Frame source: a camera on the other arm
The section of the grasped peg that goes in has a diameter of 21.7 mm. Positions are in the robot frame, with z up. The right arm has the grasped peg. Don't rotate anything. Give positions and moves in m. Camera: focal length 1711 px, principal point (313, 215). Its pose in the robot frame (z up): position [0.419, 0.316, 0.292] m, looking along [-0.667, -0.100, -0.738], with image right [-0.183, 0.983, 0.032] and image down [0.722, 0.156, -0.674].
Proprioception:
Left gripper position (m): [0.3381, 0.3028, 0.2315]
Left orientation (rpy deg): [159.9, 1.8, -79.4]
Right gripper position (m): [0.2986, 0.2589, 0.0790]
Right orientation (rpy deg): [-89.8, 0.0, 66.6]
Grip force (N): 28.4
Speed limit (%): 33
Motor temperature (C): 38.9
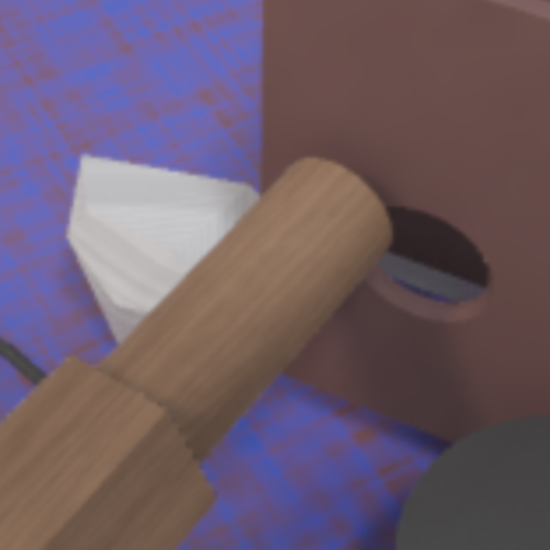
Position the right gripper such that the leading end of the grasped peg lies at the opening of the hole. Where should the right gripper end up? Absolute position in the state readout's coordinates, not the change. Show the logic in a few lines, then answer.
Now at [0.2986, 0.2589, 0.0790]
Move by [-0.0012, 0.0150, -0.0120]
x: 0.2986 - 0.0012 = 0.2974
y: 0.2589 + 0.0150 = 0.2739
z: 0.0790 - 0.0120 = 0.0670
Answer: [0.2974, 0.2739, 0.0670]
